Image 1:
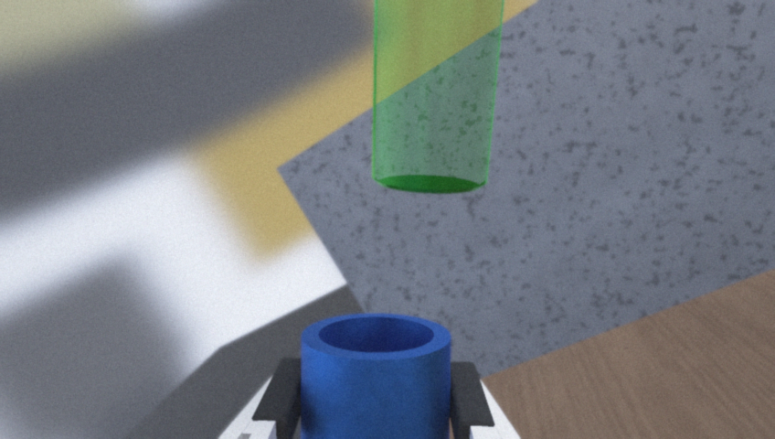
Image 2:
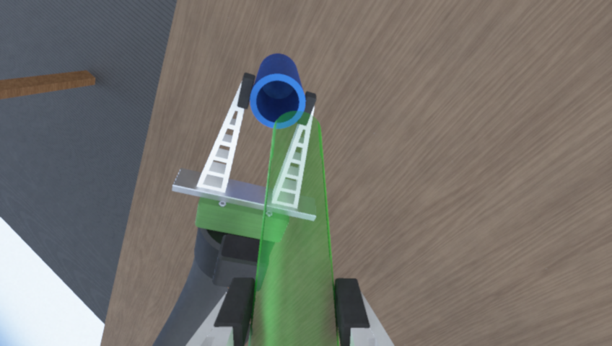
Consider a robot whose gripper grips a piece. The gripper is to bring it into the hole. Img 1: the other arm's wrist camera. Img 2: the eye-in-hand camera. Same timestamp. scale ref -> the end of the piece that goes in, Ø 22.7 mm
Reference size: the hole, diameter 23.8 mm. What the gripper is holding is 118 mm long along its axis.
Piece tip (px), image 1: x=428, y=183
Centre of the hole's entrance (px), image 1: x=376, y=332
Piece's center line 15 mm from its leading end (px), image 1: x=432, y=105
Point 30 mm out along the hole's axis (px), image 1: x=378, y=187
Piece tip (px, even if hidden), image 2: x=297, y=130
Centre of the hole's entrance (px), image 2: x=277, y=102
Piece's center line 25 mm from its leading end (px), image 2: x=296, y=165
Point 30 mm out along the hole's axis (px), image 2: x=277, y=119
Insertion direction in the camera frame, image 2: [-0.08, -0.47, 0.88]
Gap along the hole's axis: 30.9 mm
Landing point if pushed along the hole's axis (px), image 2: x=294, y=111
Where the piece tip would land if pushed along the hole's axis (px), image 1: x=426, y=336

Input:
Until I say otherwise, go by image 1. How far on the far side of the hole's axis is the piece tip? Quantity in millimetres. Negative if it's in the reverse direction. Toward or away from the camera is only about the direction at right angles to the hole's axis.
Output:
-2.0

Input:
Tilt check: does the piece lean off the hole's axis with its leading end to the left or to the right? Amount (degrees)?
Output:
1.3° left

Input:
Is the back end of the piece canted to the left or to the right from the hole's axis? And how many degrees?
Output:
1.3° right

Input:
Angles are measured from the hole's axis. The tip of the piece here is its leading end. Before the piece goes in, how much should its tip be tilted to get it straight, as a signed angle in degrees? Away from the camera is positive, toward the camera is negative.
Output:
-14.6°

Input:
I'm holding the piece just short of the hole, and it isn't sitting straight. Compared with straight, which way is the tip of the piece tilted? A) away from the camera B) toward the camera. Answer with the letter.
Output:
A
